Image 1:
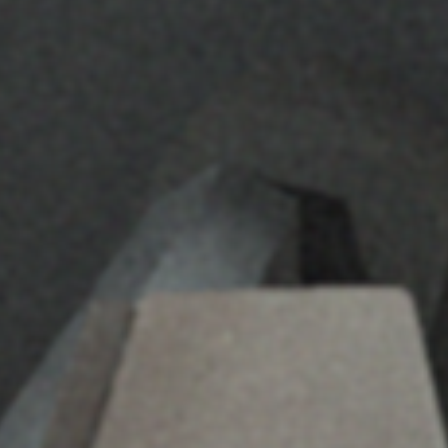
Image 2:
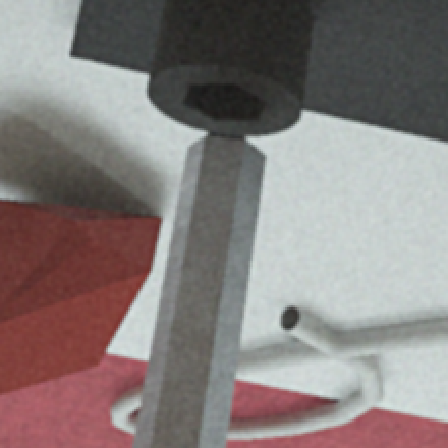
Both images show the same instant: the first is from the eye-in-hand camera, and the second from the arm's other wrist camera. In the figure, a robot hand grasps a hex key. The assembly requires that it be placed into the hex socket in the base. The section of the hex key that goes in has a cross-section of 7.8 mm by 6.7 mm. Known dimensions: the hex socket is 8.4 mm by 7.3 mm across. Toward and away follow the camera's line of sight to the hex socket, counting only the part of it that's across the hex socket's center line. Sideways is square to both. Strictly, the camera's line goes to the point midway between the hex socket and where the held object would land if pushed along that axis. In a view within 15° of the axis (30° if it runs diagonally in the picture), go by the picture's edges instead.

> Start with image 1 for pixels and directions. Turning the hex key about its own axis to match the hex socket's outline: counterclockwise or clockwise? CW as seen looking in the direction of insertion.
Counterclockwise

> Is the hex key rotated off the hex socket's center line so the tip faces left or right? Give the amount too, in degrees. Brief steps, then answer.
Tip at (227, 240)
10 mm back along its center line: (185, 317)
If it were straight, that would be at (187, 319)
The difference has a component of 3.2 px left
At about 23.61 px/mm, that's 3.2 / 23.61 = 0.1 mm
Its rear end leans asin(0.1 / 10) = 1° that way, so its tip points right
Final answer: Right, 1 degree

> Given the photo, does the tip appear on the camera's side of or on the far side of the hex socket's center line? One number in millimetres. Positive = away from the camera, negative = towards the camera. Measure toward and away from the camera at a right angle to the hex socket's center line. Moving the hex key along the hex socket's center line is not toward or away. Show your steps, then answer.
Image 1: tip at (227, 240), hex socket at (284, 264)
Image 2: tip at (227, 147), hex socket at (224, 102)
Let g be the gap along the axis, d the offset away from image 1's camera, and s the offset to the right in image 1
s ≈ -2.9 mm
In image 1 it looks -0.1 mm out along the axis: 0.35 g + 0.93 d + 0.03 s = -0.1
In image 2 it looks 4.1 mm out along the axis: 0.91 g - 0.28 d - 0.32 s = 4.1
Solving: g = 3.1 mm, d = -1.2 mm
Final answer: -1.2
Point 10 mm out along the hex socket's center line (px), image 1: (251, 344)
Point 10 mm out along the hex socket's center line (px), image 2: (206, 202)
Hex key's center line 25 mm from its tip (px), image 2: (182, 425)
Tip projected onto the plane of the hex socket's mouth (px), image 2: (232, 117)
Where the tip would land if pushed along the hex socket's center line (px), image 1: (239, 218)

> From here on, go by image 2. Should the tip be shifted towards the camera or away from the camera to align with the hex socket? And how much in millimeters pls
Towards, 3.0 mm
